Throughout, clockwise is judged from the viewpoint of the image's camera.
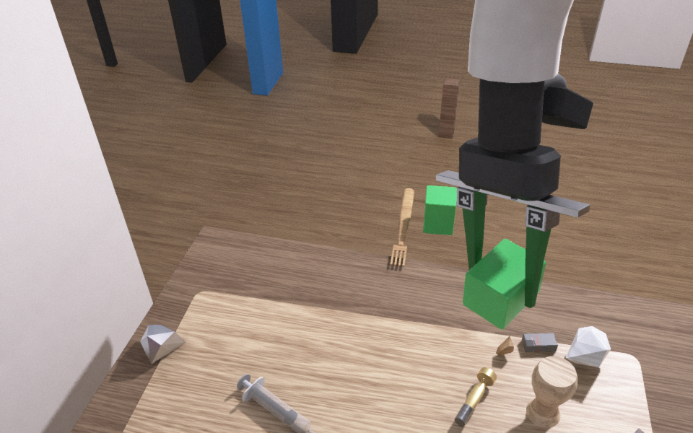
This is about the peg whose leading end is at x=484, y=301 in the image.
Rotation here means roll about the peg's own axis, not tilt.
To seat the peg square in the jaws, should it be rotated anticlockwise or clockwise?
Anticlockwise
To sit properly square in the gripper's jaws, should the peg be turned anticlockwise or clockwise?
Anticlockwise
